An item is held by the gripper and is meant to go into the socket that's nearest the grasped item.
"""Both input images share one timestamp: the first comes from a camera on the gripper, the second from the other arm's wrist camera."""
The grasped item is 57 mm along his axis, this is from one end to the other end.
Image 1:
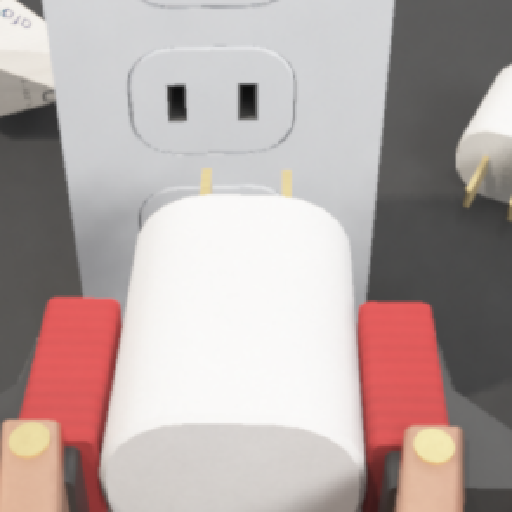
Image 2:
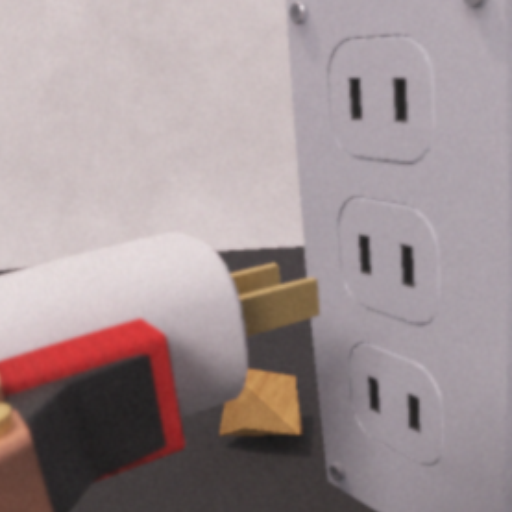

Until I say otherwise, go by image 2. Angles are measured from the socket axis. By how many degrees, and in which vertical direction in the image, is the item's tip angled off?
2° down
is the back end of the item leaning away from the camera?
yes
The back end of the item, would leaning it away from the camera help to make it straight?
No
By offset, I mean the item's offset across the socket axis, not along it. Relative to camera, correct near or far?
Far
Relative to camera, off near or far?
Near
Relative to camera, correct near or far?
Far
